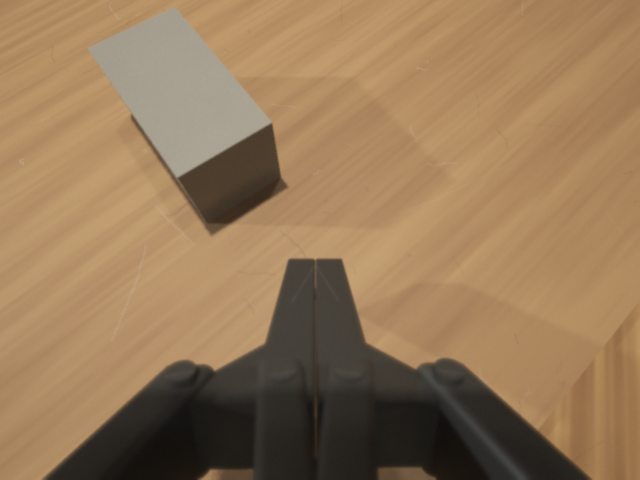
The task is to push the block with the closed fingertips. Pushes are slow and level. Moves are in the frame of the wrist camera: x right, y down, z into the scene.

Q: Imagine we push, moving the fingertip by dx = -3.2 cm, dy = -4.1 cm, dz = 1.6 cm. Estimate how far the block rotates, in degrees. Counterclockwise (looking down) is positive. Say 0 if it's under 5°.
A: 0

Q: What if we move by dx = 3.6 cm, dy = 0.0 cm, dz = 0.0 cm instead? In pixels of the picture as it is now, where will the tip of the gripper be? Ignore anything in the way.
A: [447, 281]

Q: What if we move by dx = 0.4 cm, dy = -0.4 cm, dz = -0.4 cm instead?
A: [329, 268]

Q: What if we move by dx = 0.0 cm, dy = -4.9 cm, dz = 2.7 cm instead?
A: [317, 131]
